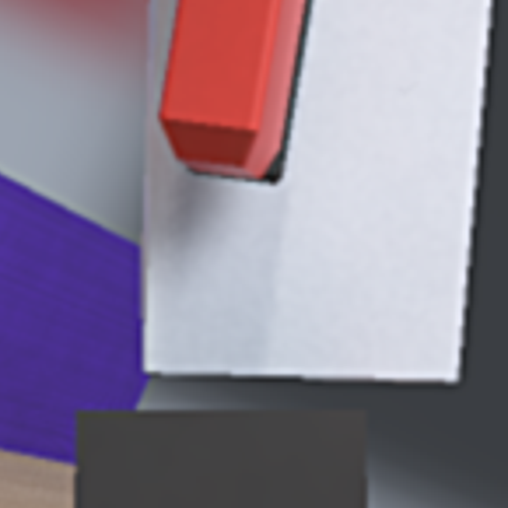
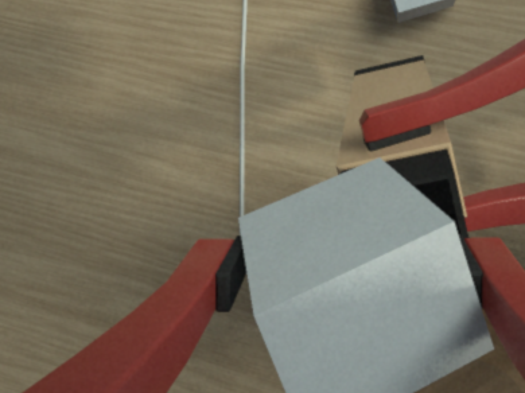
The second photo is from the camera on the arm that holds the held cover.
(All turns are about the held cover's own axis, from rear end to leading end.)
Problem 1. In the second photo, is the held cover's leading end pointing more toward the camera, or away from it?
away
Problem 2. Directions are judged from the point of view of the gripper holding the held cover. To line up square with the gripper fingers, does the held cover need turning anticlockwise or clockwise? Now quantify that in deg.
19 degrees clockwise
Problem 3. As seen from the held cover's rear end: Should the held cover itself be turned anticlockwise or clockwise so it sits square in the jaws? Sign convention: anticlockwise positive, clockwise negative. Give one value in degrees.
-19
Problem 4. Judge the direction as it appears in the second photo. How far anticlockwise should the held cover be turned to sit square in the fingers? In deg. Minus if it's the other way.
-19
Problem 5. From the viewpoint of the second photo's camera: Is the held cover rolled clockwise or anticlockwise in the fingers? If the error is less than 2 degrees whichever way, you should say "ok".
anticlockwise
